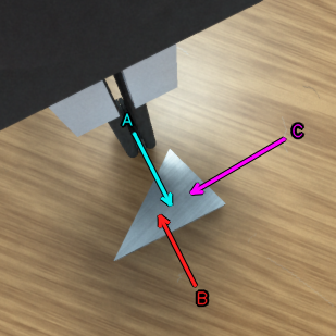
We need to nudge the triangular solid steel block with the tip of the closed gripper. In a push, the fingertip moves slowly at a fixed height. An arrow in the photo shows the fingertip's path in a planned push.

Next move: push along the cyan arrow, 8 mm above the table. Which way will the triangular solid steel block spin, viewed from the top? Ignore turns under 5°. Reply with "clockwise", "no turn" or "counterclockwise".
clockwise
